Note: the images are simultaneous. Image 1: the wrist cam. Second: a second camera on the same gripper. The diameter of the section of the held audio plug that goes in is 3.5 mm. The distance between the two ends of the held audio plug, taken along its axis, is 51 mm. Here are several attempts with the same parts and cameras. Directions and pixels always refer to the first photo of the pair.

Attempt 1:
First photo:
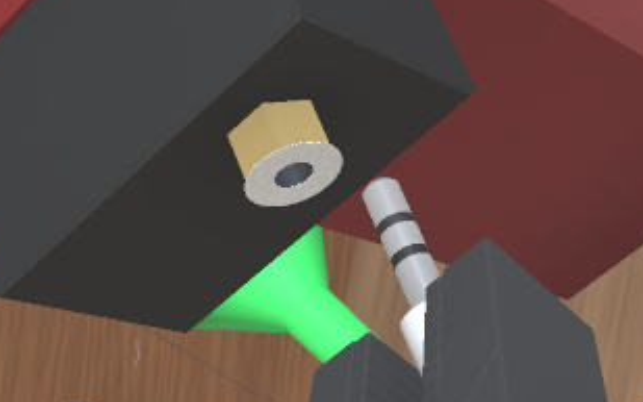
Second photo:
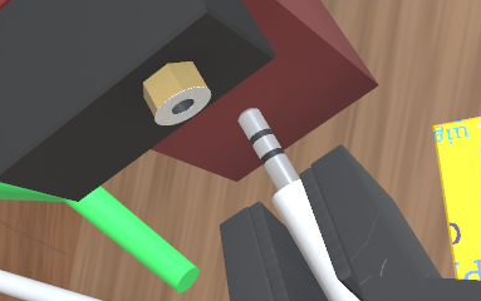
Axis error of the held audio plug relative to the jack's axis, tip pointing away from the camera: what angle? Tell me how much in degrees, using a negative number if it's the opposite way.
-1
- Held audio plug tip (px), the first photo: (378, 185)
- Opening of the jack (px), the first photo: (293, 174)
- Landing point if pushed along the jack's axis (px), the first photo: (348, 119)
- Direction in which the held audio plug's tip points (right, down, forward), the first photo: [-0.38, -0.83, 0.41]
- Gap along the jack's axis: 8 mm

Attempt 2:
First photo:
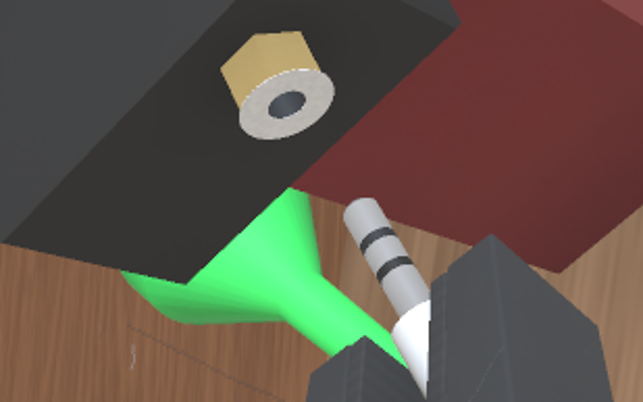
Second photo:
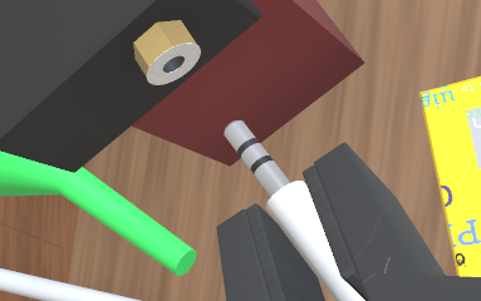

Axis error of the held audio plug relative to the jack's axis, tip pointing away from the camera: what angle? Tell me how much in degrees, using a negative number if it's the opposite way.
+2
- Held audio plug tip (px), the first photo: (357, 207)
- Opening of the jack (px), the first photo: (286, 104)
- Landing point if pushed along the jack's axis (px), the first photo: (295, 83)
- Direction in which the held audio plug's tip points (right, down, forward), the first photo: [-0.46, -0.75, 0.48]
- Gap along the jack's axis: 16 mm

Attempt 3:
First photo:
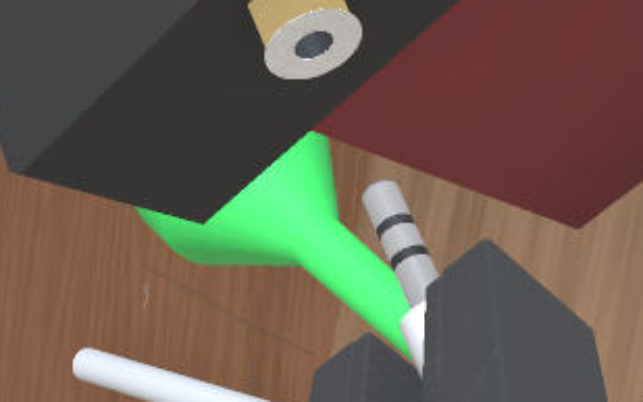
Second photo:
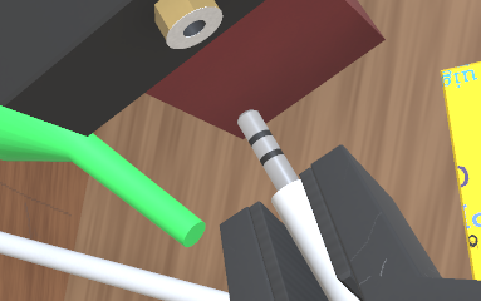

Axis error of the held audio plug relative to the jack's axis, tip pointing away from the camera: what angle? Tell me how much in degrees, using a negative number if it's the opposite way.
0
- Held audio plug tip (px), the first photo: (378, 188)
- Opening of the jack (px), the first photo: (313, 44)
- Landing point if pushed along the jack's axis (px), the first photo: (313, 44)
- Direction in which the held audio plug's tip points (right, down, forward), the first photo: [-0.38, -0.82, 0.43]
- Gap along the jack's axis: 18 mm
